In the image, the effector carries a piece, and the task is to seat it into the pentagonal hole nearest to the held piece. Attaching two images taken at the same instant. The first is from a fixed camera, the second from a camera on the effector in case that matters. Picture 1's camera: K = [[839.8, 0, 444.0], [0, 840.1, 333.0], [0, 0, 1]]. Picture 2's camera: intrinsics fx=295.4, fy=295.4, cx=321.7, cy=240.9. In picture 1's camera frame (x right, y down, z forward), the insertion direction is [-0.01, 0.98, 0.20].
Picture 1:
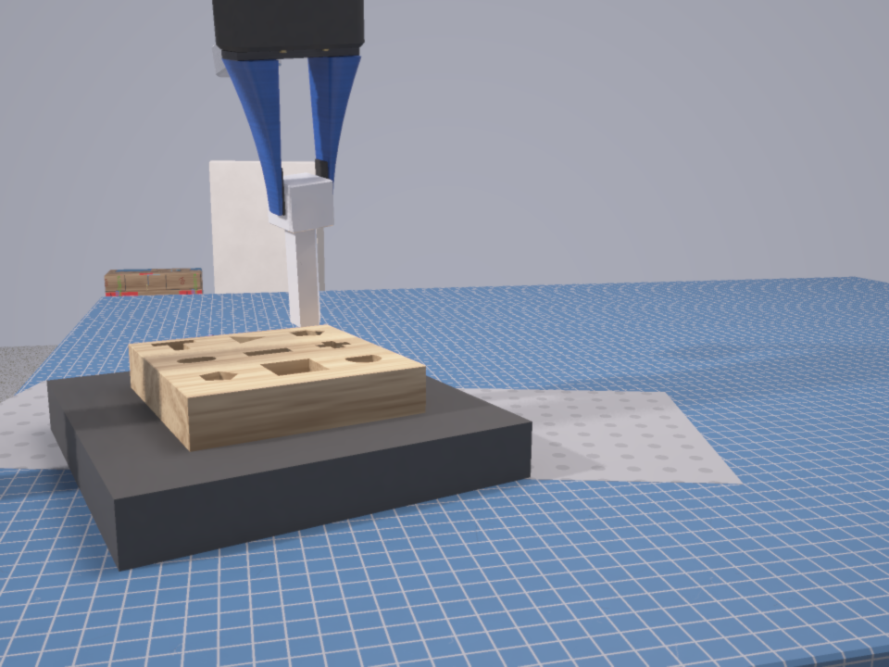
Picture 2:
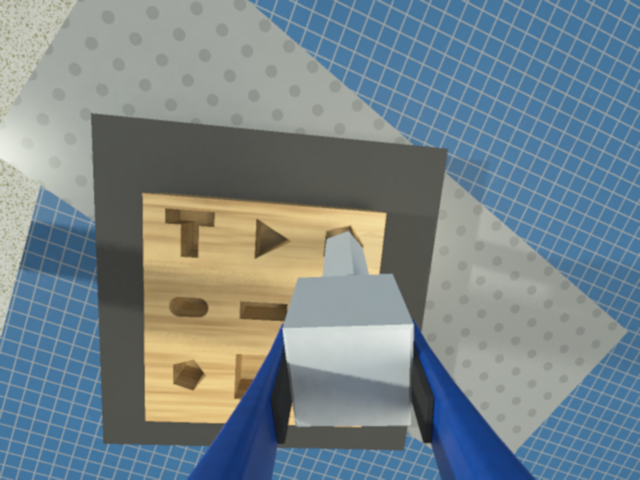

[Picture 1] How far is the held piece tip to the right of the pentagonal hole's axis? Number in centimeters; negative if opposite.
0.0

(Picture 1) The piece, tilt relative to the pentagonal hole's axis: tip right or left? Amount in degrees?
right, 2°

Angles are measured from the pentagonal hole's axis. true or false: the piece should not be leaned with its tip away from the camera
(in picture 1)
true

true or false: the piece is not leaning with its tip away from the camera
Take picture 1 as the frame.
false

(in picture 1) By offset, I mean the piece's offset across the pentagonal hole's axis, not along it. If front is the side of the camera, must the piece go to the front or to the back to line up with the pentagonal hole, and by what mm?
To the back, 1 mm.

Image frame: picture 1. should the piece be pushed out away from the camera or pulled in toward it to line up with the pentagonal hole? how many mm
pushed out away from the camera, 1 mm

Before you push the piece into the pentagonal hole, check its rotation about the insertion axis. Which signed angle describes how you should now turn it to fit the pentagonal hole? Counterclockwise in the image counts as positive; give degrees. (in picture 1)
-9°
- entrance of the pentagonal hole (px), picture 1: [307, 332]
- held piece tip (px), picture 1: [306, 321]
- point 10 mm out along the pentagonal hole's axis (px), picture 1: [306, 320]
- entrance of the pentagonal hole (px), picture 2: [342, 245]
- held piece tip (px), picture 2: [343, 249]
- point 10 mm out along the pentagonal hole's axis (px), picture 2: [344, 247]
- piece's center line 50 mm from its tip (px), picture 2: [345, 283]
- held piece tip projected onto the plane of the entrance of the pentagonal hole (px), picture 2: [341, 246]
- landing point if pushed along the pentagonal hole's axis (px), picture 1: [307, 333]

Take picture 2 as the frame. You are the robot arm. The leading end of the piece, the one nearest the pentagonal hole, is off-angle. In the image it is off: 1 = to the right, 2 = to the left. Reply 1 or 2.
1
